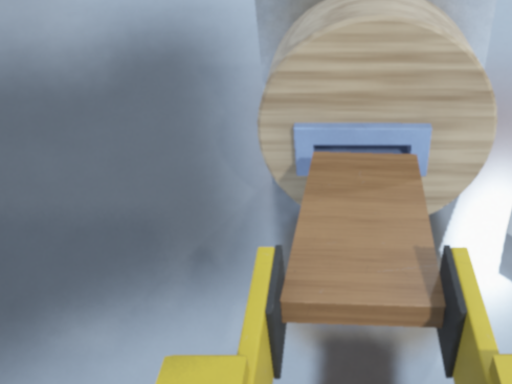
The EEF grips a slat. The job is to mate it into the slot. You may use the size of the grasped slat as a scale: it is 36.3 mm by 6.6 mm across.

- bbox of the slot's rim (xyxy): [313, 144, 411, 161]
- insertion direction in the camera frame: [-0.01, -0.58, 0.81]
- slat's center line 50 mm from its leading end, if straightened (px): x=371, y=259

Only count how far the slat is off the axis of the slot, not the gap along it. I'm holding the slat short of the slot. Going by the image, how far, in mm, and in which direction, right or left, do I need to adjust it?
0.7 mm, left

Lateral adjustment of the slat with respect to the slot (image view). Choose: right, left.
Left
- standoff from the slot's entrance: 13.4 mm

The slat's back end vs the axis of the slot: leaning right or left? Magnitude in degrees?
left, 2°

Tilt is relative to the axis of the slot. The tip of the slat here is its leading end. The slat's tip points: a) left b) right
b
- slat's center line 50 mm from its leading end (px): x=363, y=245

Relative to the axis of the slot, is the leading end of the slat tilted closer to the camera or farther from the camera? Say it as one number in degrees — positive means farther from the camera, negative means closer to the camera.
6

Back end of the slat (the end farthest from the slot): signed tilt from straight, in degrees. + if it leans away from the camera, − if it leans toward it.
-6°

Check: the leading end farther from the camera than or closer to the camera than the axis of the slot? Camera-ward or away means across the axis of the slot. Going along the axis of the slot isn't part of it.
closer

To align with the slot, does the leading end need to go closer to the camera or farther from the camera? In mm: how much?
farther, 5.0 mm
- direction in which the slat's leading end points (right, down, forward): [0.04, -0.50, 0.86]
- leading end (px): x=364, y=161
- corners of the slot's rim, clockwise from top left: x=313, y=144, x=411, y=144, x=410, y=161, x=313, y=161
